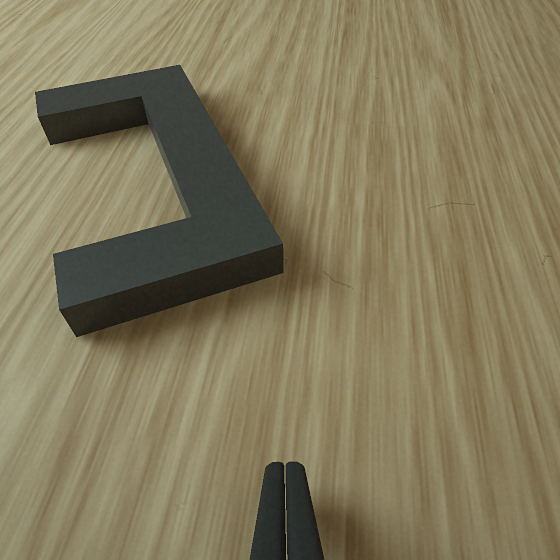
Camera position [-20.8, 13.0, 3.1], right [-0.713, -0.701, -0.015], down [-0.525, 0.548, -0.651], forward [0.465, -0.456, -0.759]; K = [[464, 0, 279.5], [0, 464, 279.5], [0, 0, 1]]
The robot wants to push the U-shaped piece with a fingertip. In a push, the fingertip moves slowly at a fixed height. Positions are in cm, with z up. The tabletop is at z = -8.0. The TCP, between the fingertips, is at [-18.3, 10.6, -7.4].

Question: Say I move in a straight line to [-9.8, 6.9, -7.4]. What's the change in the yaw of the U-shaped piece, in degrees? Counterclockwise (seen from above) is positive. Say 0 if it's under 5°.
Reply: 0
